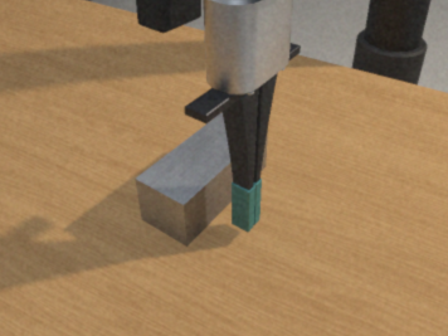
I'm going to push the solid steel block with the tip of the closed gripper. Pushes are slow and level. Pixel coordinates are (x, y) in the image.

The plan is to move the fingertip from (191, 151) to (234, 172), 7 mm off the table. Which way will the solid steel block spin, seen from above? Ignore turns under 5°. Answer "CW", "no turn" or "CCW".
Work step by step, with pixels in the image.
In the image, it goes mostly right.
The center of mass is at (207, 172). Projected to the push's height, it's at (208, 185).
The push's line passes above the center of mass.
Pushing right, above the center of mass, turns it clockwise.
Answer: CW
